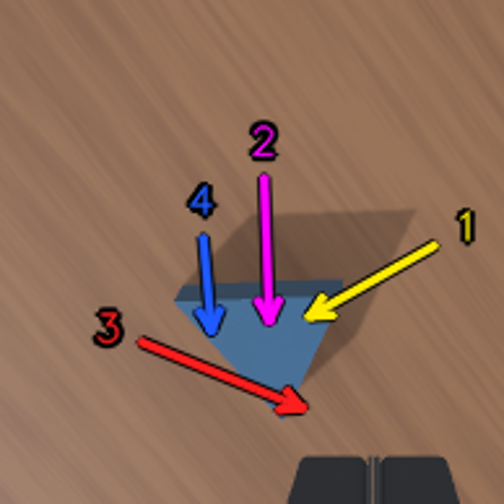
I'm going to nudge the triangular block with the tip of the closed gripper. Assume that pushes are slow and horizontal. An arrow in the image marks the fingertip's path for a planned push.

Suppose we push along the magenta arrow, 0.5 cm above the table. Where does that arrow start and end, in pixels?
From (264, 177) to (269, 321)

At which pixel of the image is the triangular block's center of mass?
(269, 330)

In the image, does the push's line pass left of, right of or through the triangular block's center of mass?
Through it

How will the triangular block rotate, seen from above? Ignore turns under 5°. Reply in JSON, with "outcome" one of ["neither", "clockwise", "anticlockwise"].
{"outcome": "neither"}
